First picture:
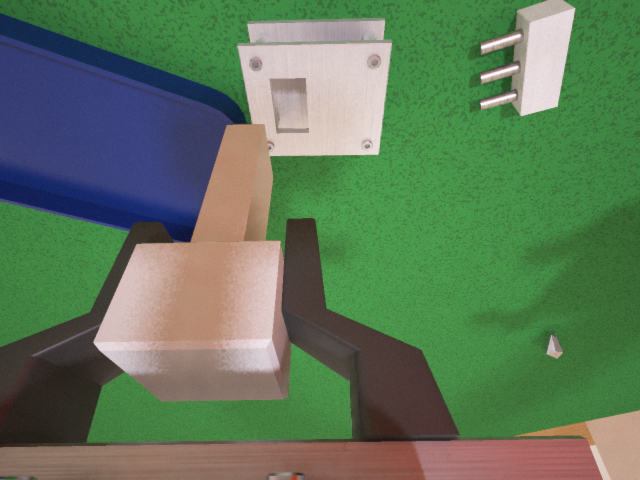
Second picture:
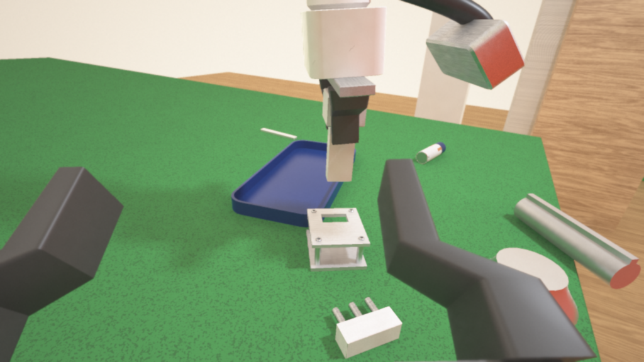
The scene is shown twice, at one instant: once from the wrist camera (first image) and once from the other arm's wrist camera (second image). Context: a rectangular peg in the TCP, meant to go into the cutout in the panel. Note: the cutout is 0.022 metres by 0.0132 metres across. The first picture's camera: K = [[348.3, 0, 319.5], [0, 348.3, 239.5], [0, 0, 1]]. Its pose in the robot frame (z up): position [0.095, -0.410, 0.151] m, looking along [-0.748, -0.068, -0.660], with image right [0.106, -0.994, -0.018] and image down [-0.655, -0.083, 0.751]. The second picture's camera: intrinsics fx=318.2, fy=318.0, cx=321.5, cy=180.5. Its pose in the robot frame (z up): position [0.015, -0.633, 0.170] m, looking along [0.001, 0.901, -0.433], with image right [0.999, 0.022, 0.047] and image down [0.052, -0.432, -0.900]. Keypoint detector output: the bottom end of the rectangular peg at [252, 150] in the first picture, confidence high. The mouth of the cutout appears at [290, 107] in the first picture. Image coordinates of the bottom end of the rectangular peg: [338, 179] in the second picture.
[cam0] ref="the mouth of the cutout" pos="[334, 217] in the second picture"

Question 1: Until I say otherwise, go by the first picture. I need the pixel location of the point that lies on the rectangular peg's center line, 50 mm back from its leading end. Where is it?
[225, 282]
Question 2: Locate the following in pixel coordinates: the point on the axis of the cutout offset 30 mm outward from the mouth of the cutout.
[283, 153]
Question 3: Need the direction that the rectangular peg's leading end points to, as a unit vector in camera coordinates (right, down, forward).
[-0.01, -0.76, 0.65]
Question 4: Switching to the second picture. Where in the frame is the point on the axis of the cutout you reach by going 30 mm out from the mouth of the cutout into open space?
[337, 186]
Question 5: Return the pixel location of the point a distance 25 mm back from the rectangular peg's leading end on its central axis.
[340, 151]
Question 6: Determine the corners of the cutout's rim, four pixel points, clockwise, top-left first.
[320, 214], [346, 213], [348, 221], [322, 222]
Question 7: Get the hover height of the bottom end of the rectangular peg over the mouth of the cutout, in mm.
31.8 mm
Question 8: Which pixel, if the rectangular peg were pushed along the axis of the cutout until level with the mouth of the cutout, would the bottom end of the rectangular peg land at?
[335, 211]
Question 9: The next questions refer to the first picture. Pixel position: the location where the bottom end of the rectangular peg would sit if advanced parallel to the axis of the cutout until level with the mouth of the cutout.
[264, 101]
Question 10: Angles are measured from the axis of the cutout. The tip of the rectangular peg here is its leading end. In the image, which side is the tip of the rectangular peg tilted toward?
Left
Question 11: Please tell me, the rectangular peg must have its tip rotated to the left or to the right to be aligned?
To the right.
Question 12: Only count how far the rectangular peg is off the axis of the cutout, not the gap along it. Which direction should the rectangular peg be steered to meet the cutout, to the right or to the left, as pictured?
It should be steered to the right.
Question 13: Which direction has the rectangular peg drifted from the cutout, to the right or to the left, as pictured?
It has drifted to the left.
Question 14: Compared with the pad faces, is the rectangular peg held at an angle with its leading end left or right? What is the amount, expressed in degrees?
0°
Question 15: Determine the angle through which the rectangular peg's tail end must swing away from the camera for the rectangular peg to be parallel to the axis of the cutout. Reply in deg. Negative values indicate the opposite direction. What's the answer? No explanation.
0
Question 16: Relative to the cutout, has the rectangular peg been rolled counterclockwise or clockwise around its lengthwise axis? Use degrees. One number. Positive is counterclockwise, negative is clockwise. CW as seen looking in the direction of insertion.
0
